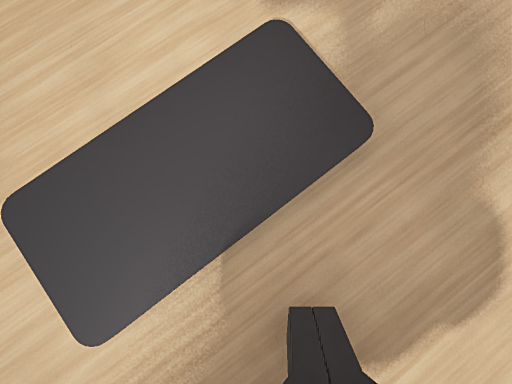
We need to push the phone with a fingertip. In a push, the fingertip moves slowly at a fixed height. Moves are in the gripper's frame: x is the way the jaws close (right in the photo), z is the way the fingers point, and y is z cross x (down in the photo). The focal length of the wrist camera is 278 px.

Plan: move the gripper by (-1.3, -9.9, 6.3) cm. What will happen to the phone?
It slides, and turns counterclockwise by about 35° (seen from above).

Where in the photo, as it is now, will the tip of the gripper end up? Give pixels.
(278, 74)

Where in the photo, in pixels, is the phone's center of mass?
(195, 169)
